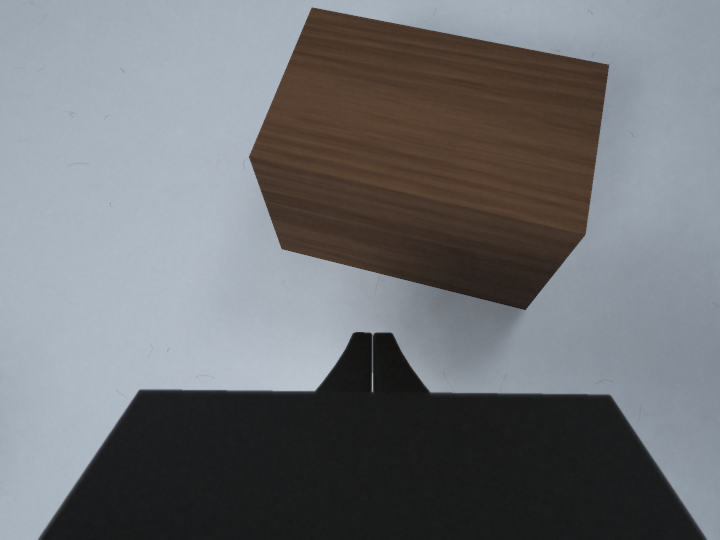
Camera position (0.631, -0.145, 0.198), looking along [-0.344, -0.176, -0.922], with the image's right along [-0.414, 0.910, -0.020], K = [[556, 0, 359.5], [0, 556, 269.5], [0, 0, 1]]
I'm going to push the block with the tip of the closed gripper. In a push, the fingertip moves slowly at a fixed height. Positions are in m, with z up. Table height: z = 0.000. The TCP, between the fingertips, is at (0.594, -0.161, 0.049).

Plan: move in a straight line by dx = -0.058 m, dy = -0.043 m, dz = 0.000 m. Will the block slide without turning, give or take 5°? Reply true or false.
false

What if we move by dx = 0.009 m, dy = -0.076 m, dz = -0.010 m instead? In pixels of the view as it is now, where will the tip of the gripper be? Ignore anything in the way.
(136, 280)

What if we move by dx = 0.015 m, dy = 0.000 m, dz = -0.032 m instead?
(353, 412)

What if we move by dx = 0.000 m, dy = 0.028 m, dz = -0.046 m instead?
(448, 412)

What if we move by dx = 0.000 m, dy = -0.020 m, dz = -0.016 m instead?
(312, 332)

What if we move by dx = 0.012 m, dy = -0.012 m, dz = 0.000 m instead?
(315, 367)

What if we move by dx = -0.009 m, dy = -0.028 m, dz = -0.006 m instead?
(299, 286)

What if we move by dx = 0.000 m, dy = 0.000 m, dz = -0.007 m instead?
(372, 350)

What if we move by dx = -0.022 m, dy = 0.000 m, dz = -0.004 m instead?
(403, 281)
